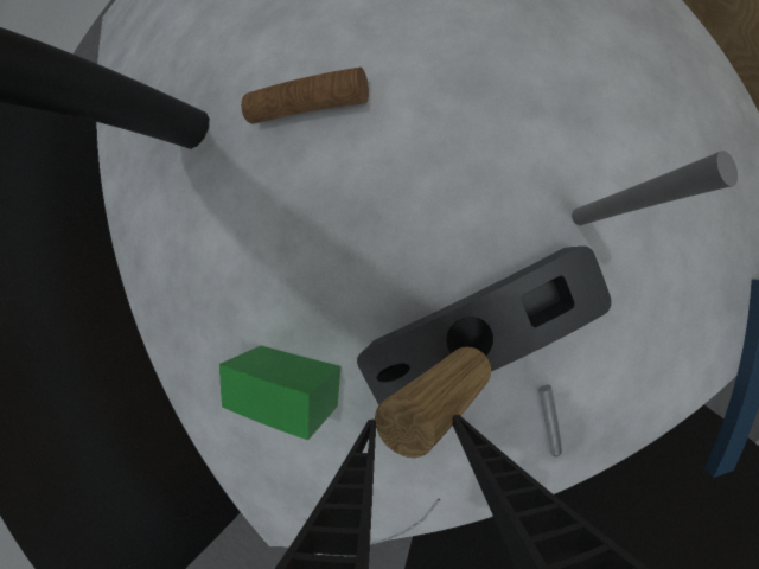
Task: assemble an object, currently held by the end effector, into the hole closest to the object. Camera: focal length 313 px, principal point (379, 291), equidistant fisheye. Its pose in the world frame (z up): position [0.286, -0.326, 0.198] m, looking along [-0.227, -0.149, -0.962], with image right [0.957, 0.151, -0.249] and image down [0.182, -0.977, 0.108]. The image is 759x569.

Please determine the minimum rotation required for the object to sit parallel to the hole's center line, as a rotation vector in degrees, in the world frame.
[-4, 20, 0]

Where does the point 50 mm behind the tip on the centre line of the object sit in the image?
(433, 402)

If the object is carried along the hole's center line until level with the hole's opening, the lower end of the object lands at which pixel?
(469, 366)

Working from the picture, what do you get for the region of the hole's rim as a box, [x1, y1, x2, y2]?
[446, 316, 493, 362]

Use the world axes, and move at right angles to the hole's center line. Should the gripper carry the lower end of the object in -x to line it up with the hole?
Yes

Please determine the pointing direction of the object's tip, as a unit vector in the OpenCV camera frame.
[0.58, -0.11, 0.81]

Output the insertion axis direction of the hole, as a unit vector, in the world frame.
[0.00, 0.00, -1.00]

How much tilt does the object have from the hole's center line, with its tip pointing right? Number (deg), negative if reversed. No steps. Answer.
21

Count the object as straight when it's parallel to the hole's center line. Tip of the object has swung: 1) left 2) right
2

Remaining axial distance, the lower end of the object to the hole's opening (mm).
Unclear at this size: about 0 to 13 mm. A closer look would help.

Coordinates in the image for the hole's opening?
(469, 339)

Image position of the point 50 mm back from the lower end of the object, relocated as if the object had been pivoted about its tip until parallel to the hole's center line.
(472, 406)

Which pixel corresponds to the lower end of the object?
(469, 368)

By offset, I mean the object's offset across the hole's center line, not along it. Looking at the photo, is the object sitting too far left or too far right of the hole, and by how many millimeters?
Too far left, 1.7 mm

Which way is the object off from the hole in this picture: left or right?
left

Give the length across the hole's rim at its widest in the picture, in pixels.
47 px

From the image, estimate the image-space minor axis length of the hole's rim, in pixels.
46 px

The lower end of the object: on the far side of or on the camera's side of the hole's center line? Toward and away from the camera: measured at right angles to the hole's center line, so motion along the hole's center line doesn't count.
Far side

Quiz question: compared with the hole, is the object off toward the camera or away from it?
Away from it
